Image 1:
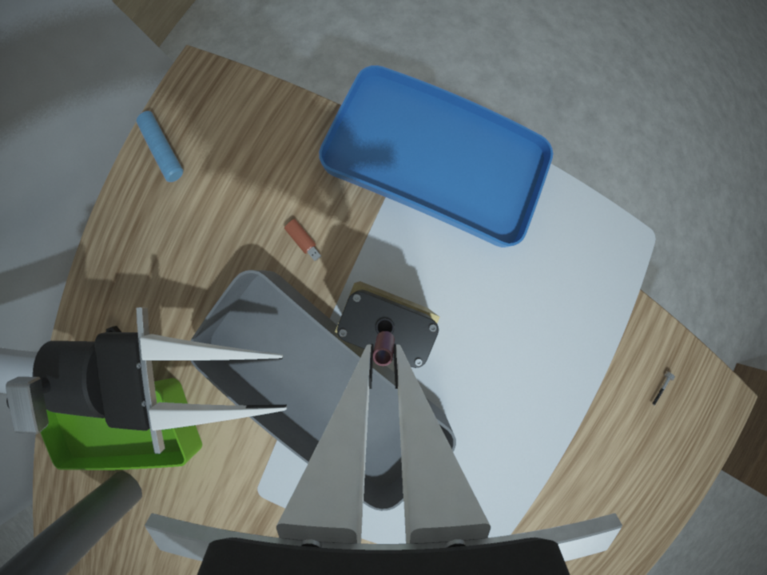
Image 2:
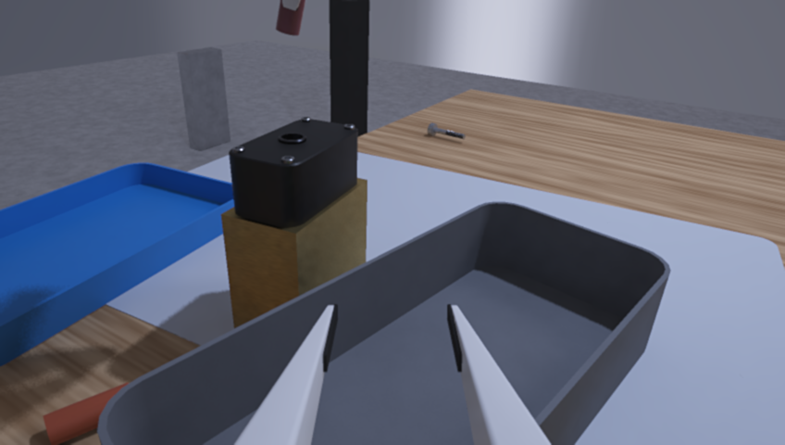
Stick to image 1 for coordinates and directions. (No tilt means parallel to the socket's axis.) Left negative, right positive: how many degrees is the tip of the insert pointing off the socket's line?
3.8°

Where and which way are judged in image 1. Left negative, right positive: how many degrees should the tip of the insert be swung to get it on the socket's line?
-3.8°

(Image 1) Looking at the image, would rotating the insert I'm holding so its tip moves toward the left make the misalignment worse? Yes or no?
No

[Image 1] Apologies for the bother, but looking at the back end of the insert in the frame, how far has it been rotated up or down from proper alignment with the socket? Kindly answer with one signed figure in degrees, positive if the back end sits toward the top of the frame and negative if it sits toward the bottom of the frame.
-13.9°

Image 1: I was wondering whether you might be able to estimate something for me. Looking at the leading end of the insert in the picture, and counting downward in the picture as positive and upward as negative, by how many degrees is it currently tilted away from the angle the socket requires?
-13.9°
